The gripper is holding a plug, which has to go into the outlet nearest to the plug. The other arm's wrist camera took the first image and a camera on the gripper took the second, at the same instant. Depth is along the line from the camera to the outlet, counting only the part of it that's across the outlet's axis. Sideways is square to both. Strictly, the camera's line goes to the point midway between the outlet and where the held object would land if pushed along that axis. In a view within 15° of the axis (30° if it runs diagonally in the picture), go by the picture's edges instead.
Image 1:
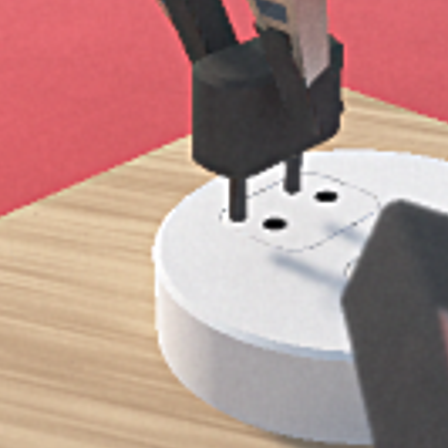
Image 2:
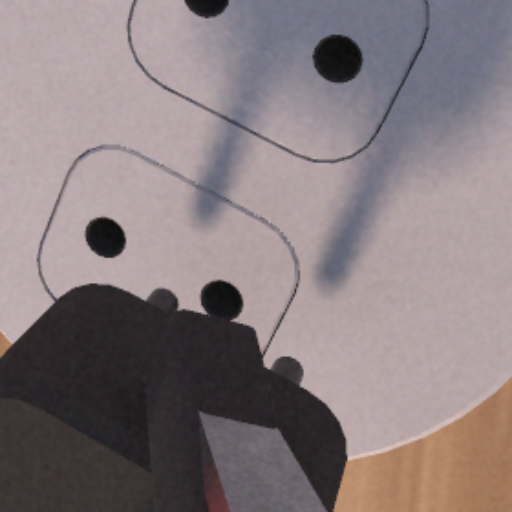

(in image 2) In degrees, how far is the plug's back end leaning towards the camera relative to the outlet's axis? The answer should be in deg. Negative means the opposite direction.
2
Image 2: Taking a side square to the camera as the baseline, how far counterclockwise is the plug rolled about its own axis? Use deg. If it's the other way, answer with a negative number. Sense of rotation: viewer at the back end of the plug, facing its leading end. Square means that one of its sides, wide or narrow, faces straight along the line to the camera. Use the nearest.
3
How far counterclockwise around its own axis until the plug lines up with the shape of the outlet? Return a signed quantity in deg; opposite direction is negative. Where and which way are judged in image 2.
0
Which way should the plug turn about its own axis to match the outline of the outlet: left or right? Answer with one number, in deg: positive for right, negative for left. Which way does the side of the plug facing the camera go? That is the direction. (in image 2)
0
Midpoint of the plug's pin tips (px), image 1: (265, 205)
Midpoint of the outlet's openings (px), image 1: (301, 209)
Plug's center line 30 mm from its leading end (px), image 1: (268, 91)
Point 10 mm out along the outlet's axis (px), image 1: (301, 173)
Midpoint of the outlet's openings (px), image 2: (163, 268)
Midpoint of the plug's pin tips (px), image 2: (226, 334)
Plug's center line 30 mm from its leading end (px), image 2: (149, 468)
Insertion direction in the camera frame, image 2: [0.28, -0.26, 0.92]
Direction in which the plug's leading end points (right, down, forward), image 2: [0.26, -0.23, 0.94]
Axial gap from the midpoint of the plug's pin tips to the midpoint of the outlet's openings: 6.2 mm
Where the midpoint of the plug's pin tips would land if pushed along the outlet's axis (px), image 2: (238, 312)
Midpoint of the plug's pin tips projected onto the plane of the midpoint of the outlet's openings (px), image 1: (265, 227)
